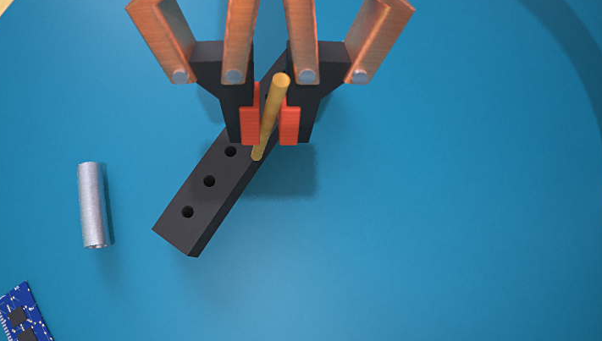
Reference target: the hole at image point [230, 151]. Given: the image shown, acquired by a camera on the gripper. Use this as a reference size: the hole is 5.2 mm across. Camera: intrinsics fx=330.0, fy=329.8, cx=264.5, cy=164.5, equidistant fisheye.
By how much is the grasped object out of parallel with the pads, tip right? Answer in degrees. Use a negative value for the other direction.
-7

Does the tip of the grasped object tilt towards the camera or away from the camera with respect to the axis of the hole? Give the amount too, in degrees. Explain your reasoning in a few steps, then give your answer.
Tip at (256, 156)
50 mm back along its center line: (273, 104)
If it were straight, that would be at (252, 103)
The difference has a component of 4.0 px towards the camera
At about 2.82 px/mm, that's 4.0 / 2.82 = 1.4 mm
Its top leans asin(1.4 / 50) = 2° that way, so its tip points away from the camera
So: 2° away

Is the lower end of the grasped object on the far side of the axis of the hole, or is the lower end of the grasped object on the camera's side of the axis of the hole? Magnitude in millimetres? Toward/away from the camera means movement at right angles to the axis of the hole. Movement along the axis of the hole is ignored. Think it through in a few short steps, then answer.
Tip at (256, 156), hole at (230, 151)
Gap along the axis ≈ 2.0 mm
Pushed straight in, it lands at (256, 157)
Its miss has a component of 10.8 px towards the camera
Scale that way ≈ 2.04 px/mm
Offset = 10.8 / 2.04 = 5.3 mm
So: 5.3 mm to the camera's side

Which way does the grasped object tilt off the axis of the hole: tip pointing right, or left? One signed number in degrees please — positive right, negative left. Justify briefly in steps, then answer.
Tip at (256, 156)
50 mm back along its center line: (273, 104)
If it were straight, that would be at (252, 103)
The difference has a component of 20.3 px right
At about 3.2 px/mm, that's 20.3 / 3.2 = 6.3 mm
Its top leans asin(6.3 / 50) = 7° that way, so its tip points left
So: -7
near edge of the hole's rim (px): (231, 156)
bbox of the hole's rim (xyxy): [225, 146, 236, 156]
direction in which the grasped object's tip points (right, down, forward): [-0.13, 0.30, 0.95]
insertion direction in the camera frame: [0.00, 0.31, 0.95]
